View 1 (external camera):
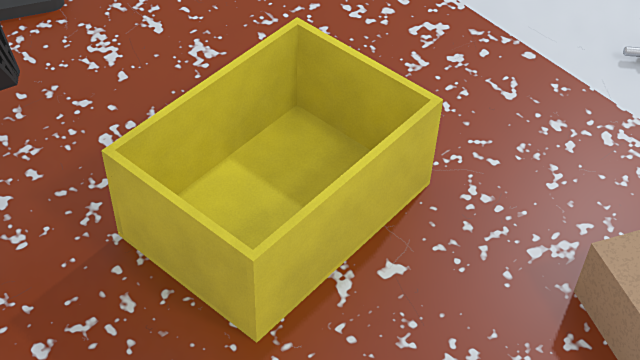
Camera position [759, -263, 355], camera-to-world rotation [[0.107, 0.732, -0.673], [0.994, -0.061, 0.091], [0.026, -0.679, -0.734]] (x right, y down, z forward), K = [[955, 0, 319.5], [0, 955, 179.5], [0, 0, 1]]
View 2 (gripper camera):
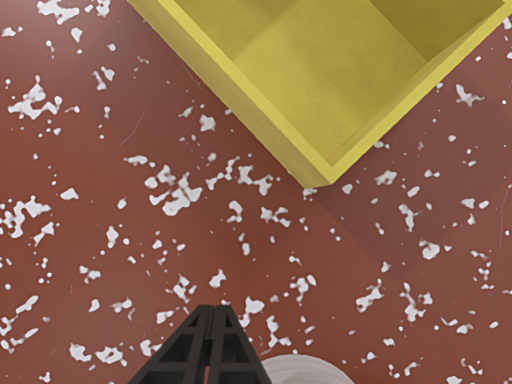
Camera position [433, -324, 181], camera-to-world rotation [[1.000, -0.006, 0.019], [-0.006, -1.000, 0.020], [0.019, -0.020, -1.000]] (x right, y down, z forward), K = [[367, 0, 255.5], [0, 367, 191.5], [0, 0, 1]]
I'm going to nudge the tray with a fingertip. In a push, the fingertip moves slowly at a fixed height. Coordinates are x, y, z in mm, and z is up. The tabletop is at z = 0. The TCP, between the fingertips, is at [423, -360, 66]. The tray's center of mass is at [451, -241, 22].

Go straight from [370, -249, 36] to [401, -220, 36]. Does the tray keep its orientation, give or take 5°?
No
